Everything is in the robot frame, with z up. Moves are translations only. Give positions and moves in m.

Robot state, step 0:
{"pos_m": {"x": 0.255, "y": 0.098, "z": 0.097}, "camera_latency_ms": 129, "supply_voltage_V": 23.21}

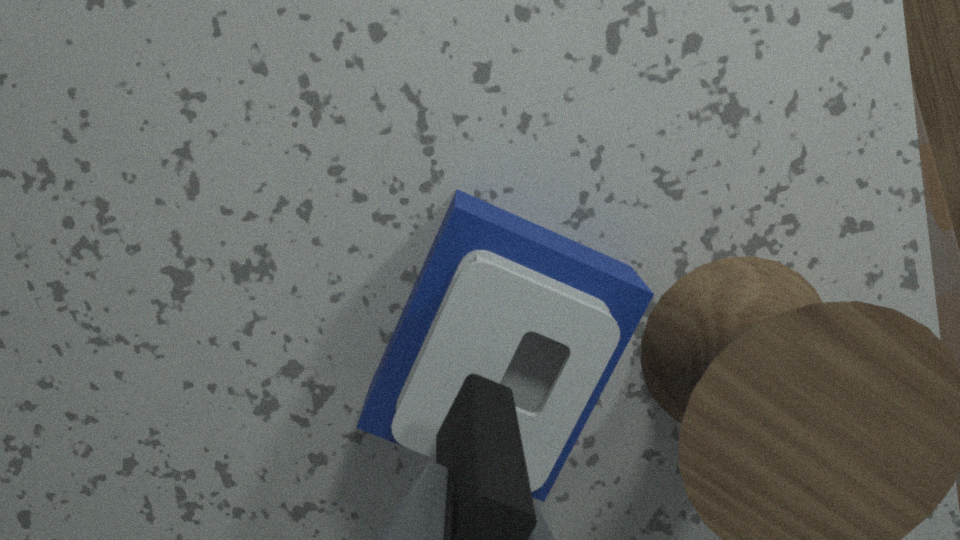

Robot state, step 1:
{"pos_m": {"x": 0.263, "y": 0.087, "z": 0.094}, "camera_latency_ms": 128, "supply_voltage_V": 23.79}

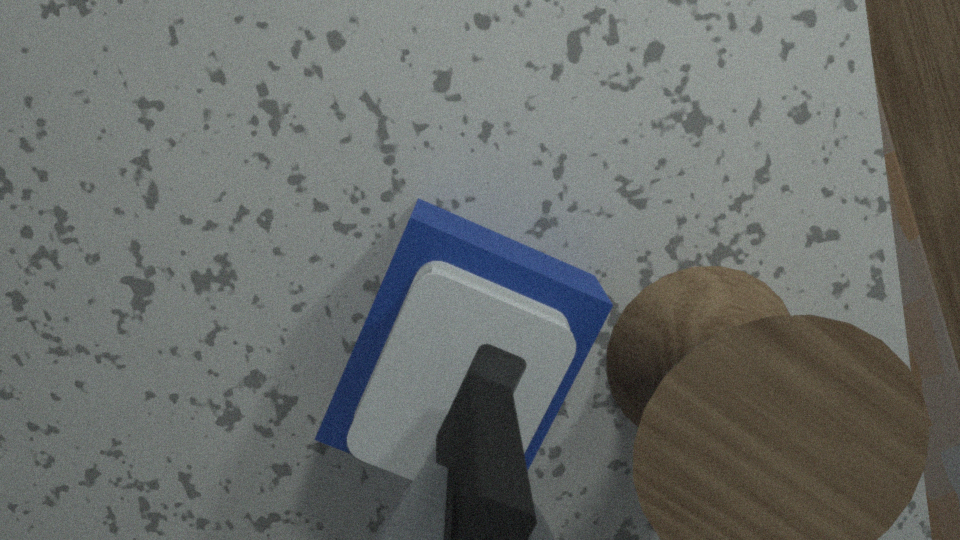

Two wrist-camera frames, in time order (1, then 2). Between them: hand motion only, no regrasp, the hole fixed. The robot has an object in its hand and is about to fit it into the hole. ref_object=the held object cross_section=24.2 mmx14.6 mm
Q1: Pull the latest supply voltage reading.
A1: 23.79 V
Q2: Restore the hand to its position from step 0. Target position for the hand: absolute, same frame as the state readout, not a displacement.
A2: {"x": 0.255, "y": 0.098, "z": 0.097}
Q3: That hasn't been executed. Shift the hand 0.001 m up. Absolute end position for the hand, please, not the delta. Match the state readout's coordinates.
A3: {"x": 0.263, "y": 0.087, "z": 0.095}
